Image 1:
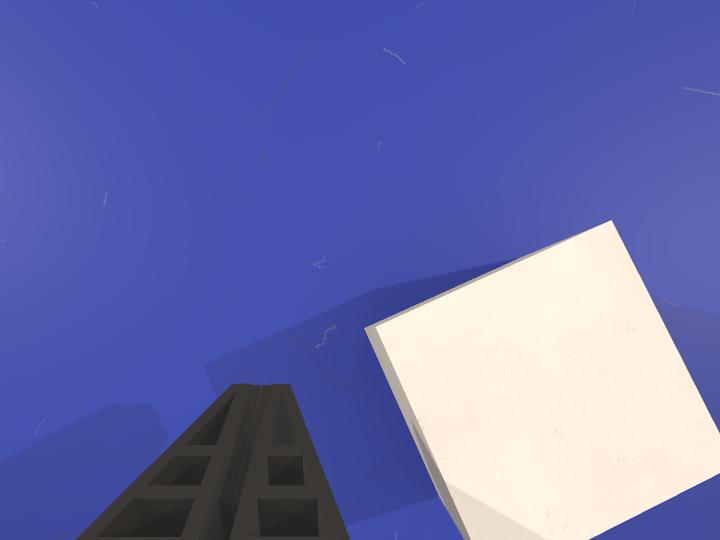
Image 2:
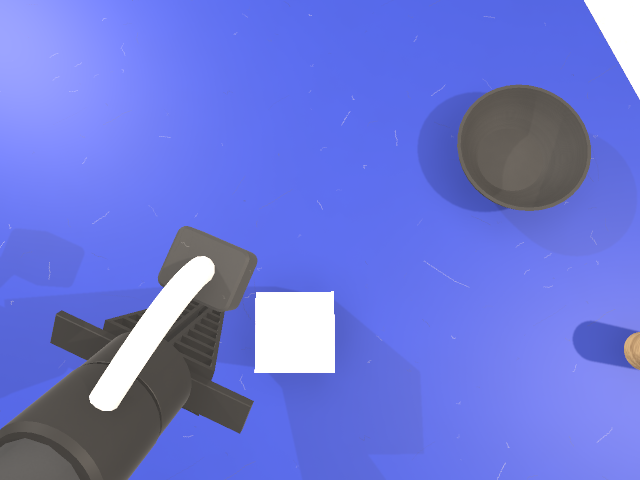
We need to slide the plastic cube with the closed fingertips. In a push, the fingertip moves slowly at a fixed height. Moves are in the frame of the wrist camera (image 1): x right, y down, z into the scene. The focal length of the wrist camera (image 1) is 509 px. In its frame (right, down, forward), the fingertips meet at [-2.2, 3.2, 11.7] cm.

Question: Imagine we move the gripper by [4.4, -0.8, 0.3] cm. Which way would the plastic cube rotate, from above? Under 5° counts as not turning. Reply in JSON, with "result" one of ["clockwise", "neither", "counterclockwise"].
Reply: {"result": "clockwise"}

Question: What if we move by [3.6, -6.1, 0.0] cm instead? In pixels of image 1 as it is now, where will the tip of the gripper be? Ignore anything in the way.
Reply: [420, 142]

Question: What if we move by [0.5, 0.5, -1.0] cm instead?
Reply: [275, 444]

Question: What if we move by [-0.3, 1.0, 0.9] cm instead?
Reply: [258, 437]
